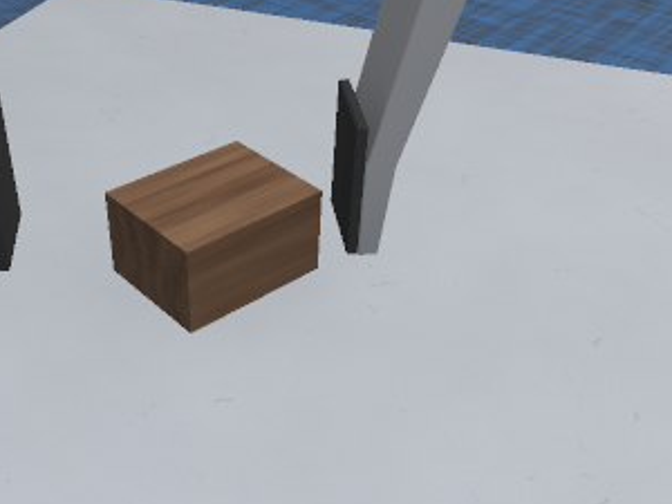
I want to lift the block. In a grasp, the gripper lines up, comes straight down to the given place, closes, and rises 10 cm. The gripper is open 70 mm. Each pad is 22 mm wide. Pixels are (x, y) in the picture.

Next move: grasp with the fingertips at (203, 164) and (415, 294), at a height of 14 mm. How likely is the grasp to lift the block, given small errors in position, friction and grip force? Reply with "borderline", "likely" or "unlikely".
likely
